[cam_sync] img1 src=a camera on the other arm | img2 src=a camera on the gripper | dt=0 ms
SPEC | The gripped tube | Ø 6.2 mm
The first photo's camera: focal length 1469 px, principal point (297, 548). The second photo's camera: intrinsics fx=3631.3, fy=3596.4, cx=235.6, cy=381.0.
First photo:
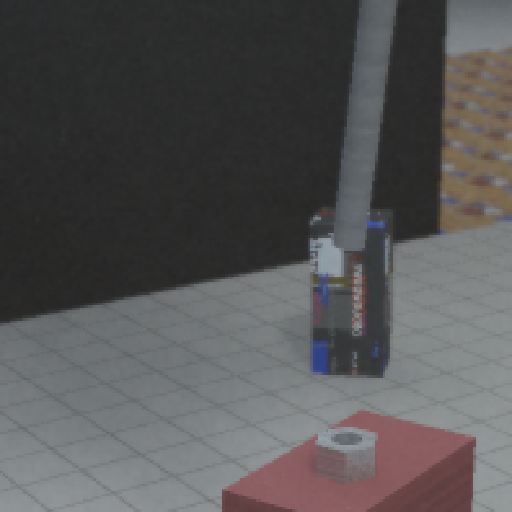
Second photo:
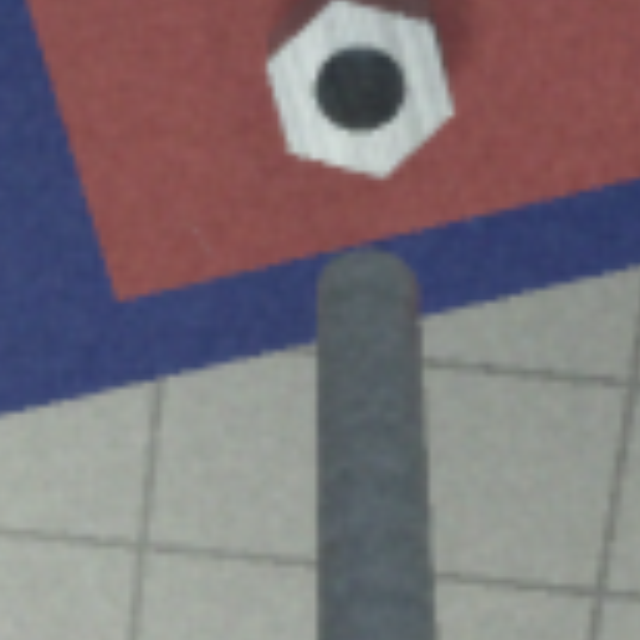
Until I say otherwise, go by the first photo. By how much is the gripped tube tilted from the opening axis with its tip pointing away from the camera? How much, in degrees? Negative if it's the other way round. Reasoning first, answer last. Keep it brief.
If it were straight, the gripped tube would be seen about 75° from end-on
It's seen about 68° from end-on
Its tail end leans 75 - 68 = 7° toward the camera, so its tip points away from the camera
Answer: 7
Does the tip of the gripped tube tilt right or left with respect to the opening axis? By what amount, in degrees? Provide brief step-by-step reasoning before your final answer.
Tip at (348, 244)
30 mm back along its center line: (368, 87)
If it were straight, that would be at (349, 81)
The difference has a component of 18.8 px right
At about 5.56 px/mm, that's 18.8 / 5.56 = 3.4 mm
Its tail end leans asin(3.4 / 30) = 7° that way, so its tip points left
Answer: left, 7°
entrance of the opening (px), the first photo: (346, 438)
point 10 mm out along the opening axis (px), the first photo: (346, 392)
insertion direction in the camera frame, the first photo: [0.01, 0.89, 0.45]
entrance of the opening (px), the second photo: (360, 89)
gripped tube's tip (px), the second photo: (367, 293)
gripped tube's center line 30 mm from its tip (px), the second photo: (375, 580)
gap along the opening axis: 39.9 mm
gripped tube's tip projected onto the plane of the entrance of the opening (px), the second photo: (360, 88)
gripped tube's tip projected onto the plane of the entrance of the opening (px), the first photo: (346, 438)
